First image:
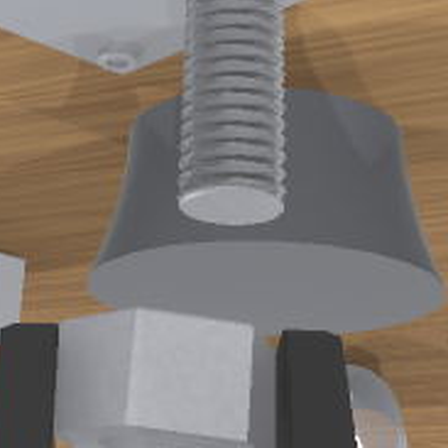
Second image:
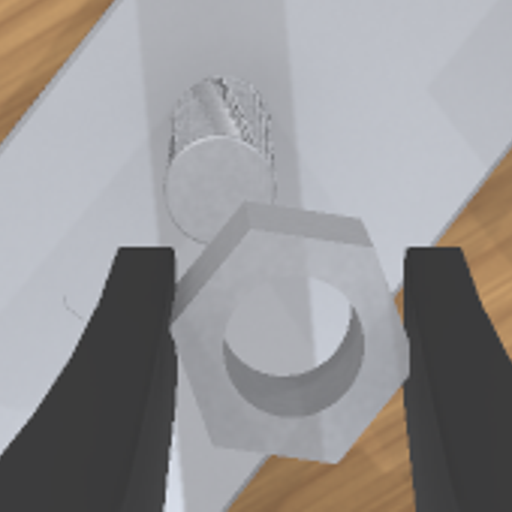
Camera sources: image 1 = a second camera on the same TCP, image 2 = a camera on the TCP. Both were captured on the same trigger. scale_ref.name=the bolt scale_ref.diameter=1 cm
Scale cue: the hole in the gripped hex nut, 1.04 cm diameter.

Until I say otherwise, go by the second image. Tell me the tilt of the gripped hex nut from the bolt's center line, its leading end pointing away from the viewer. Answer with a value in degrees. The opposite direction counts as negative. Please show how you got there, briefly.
Leading end at [285, 309]
10 mm back along its center line: [295, 353]
If it were straight, that would be at [289, 354]
The difference has a component of 0.1 px toward the viewer
At about 13.82 px/mm, that's 0.1 / 13.82 = 0.0 mm
Its tail end leans asin(0.0 / 10) = 0° that way
Answer: 0

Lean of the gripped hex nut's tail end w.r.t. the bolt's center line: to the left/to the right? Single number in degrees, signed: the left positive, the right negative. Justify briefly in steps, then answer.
Leading end at [285, 309]
10 mm back along its center line: [295, 353]
If it were straight, that would be at [289, 354]
The difference has a component of 6.5 px to the right
At about 13.84 px/mm, that's 6.5 / 13.84 = 0.5 mm
Its tail end leans asin(0.5 / 10) = 3° that way, so its leading end points to the left
Answer: -3

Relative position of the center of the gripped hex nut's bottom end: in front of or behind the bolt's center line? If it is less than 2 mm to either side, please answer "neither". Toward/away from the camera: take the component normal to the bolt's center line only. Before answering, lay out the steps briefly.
The second image: leading end at [285, 309], bolt at [219, 191]
The first image: leading end at [171, 335], bolt at [231, 209]
Let g be the gap along the axis, d the offset away from the second image's camera, and s the offset to the right in the second image
s ≈ 5.0 mm
In the second image it looks 8.8 mm out along the axis: 0.24 g + 0.97 d - 0.07 s = 8.8
In the first image it looks 10.1 mm out along the axis: 0.95 g - 0.3 d - 0.02 s = 10.1
Solving: g = 12.7 mm, d = 6.3 mm
Answer: Behind
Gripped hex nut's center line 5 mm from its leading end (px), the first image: [166, 400]
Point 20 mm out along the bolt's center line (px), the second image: [217, 259]
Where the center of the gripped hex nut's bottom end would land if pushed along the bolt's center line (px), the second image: [280, 262]
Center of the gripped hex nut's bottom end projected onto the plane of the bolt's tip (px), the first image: [177, 183]

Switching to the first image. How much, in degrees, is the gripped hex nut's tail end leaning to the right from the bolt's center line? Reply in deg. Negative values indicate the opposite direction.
-3

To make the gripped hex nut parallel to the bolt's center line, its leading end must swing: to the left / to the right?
Left
